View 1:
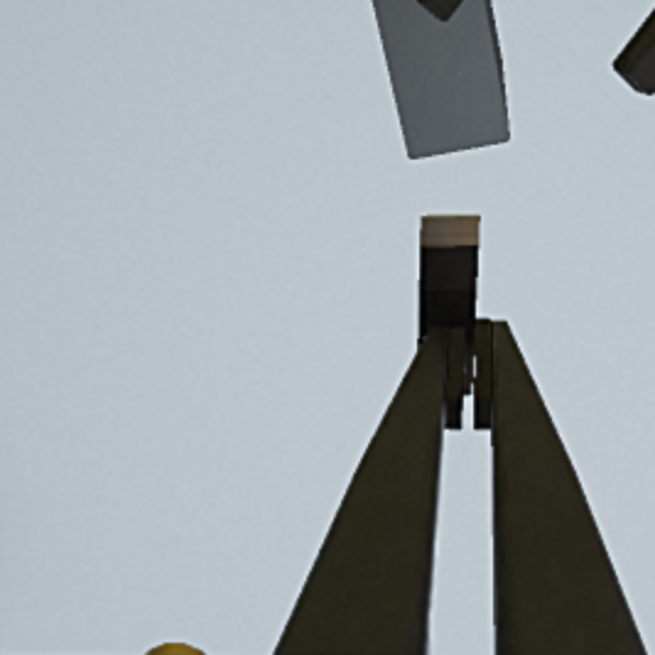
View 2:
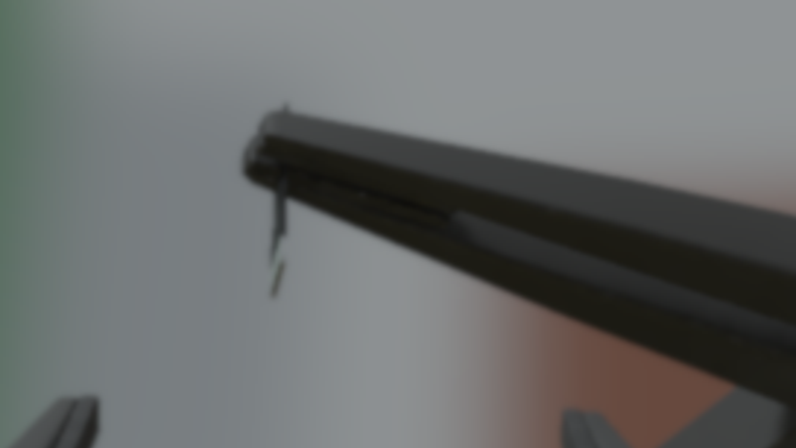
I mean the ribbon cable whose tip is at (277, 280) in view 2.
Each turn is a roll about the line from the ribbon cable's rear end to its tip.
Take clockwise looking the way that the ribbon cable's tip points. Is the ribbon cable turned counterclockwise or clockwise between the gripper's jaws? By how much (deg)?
12 degrees clockwise
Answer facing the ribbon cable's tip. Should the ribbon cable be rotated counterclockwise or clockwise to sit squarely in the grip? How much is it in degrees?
12 degrees clockwise
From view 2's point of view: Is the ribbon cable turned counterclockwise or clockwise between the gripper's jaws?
Counterclockwise
